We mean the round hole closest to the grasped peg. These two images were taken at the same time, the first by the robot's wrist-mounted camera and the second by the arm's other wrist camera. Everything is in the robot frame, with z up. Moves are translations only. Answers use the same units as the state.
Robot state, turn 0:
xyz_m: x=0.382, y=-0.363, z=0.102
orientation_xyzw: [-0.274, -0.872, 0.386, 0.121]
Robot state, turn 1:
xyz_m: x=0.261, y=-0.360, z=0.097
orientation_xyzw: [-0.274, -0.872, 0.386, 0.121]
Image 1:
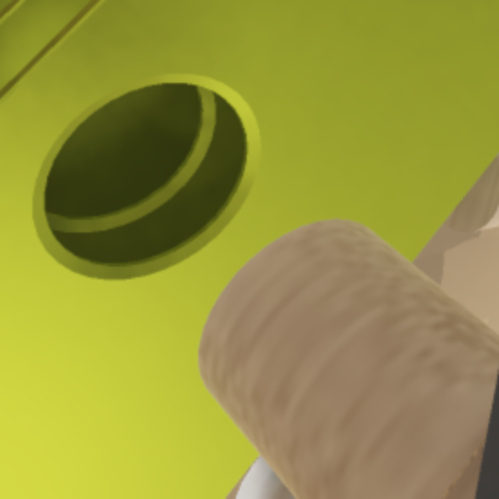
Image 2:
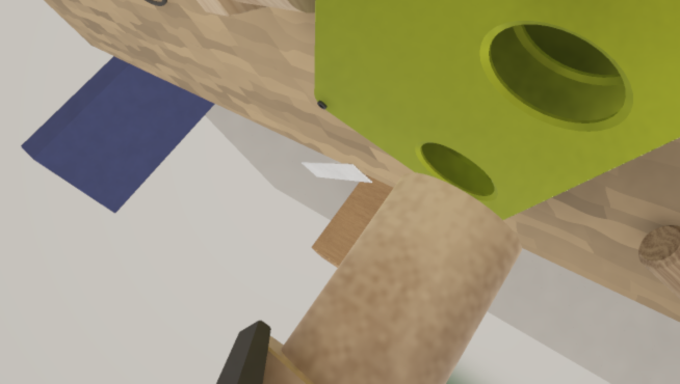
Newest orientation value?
[-0.274, -0.872, 0.386, 0.121]

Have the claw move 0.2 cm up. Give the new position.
x=0.261, y=-0.360, z=0.099

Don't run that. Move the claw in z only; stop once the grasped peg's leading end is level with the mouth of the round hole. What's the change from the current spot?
x=0.000, y=0.000, z=-0.042

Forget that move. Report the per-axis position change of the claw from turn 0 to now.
x=-0.121, y=0.003, z=-0.005
